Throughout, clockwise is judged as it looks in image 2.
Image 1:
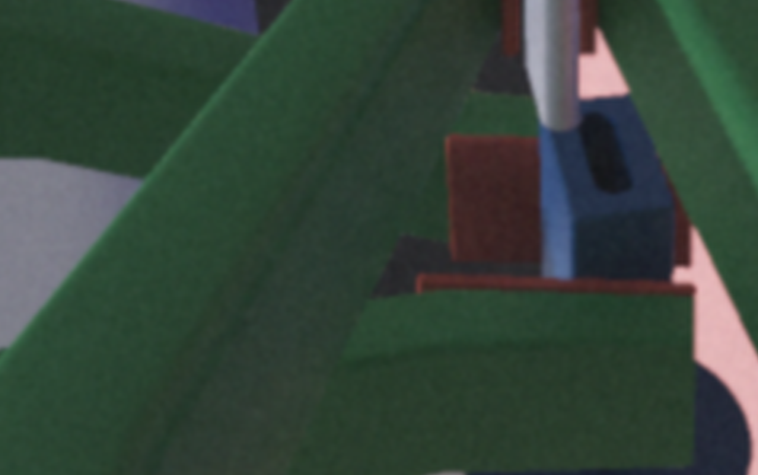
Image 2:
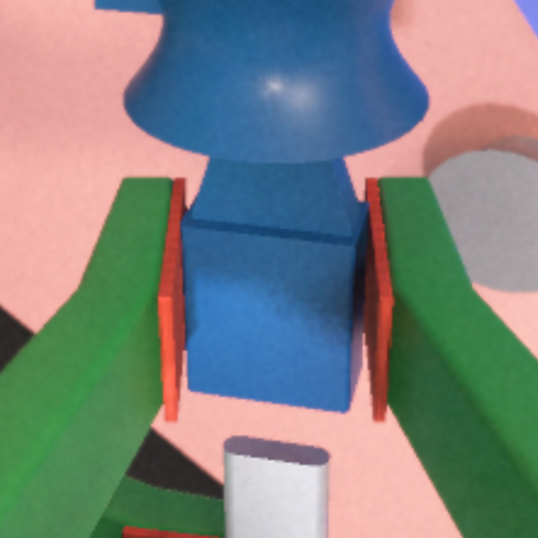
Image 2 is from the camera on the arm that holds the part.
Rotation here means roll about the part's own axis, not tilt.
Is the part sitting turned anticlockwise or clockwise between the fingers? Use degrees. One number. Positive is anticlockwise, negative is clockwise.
-13
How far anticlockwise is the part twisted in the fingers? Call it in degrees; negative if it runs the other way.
-13
